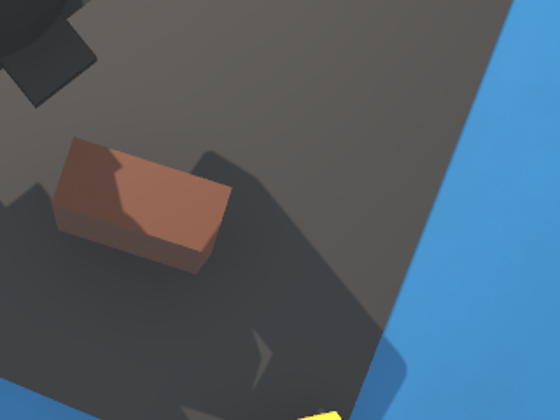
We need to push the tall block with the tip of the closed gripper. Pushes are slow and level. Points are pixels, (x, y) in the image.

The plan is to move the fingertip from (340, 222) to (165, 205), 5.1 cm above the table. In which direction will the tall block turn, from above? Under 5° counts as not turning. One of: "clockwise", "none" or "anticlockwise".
none
